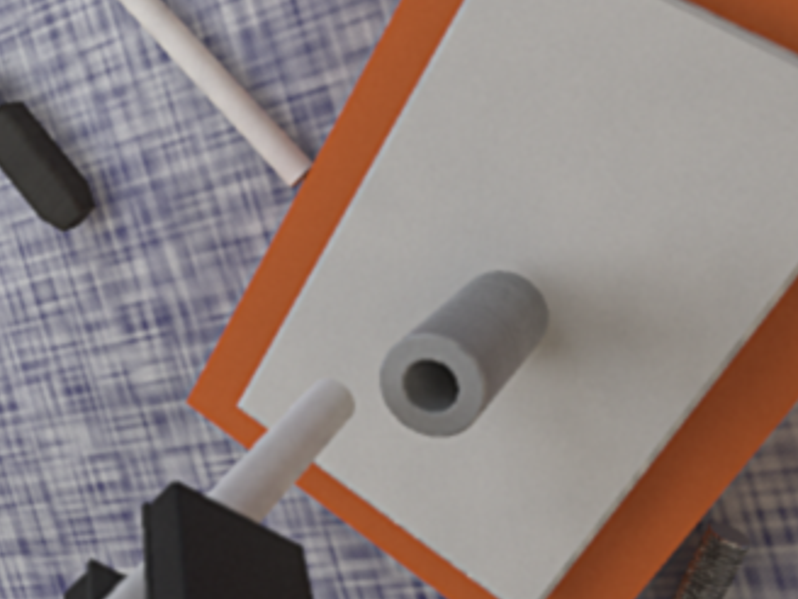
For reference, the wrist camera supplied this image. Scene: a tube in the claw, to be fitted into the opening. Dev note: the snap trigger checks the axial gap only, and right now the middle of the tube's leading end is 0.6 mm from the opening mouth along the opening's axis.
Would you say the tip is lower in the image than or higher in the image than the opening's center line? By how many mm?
lower, 4.8 mm

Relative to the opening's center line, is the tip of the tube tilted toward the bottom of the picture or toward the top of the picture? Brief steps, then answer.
Tip at x=331, y=401
30 mm back along its center line: x=239, y=502
If it were straight, that would be at x=244, y=475
The difference has a component of 28.9 px toward the bottom of the picture
At about 7.38 px/mm, that's 28.9 / 7.38 = 3.9 mm
Its tail end leans asin(3.9 / 30) = 7° that way, so its tip points toward the top of the picture
Answer: up

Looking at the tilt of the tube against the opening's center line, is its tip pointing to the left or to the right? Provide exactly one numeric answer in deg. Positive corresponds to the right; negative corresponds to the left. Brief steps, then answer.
Tip at x=331, y=401
30 mm back along its center line: x=239, y=502
If it were straight, that would be at x=244, y=475
The difference has a component of 4.9 px to the left
At about 7.49 px/mm, that's 4.9 / 7.49 = 0.7 mm
Its tail end leans asin(0.7 / 30) = 1° that way, so its tip points to the right
Answer: 1

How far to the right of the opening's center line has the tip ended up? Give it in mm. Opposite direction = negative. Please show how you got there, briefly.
Tip at x=331, y=401, opening at x=430, y=386
Gap along the axis ≈ 0.6 mm
Pushed straight in, it lands at x=333, y=399
Its miss has a component of 97.1 px to the left
Scale that way ≈ 6.93 px/mm
Offset = 97.1 / 6.93 = 14.0 mm
Answer: -14.0
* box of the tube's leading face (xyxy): [309, 378, 354, 423]
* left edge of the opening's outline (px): x=402, y=381
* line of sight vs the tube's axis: 35°
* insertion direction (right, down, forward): [0.53, -0.19, 0.83]
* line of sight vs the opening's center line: 25°
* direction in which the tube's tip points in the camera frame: [0.54, -0.31, 0.78]
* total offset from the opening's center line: 14.8 mm
